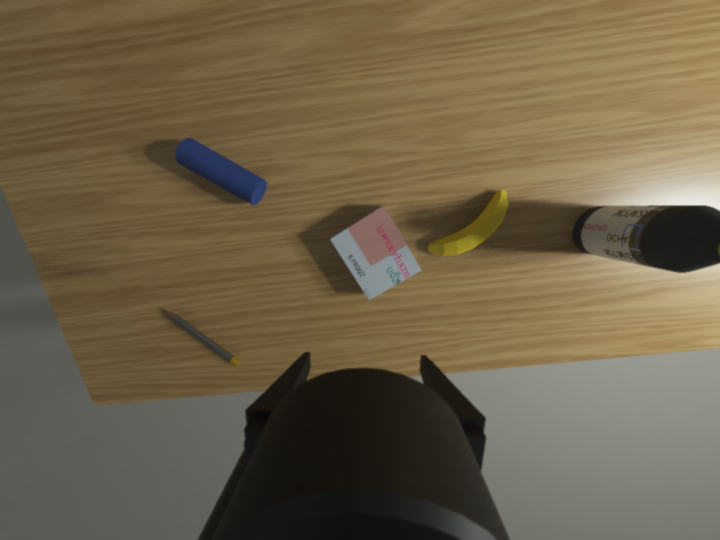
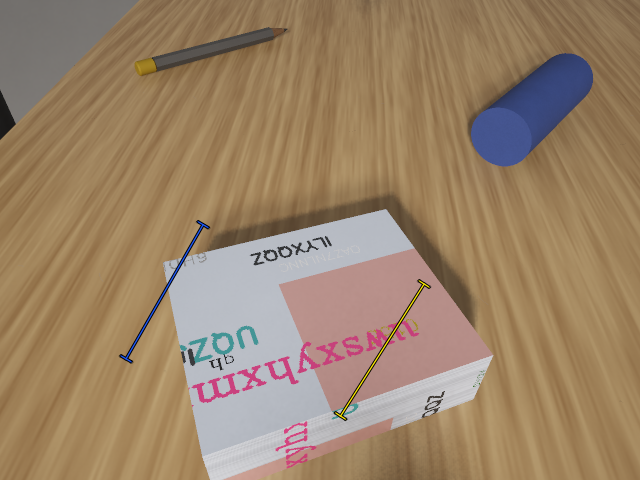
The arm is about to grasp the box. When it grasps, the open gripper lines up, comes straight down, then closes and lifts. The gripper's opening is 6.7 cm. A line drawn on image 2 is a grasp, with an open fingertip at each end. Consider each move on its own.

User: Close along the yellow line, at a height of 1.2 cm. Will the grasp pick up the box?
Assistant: No

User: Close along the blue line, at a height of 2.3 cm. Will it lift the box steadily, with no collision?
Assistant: No
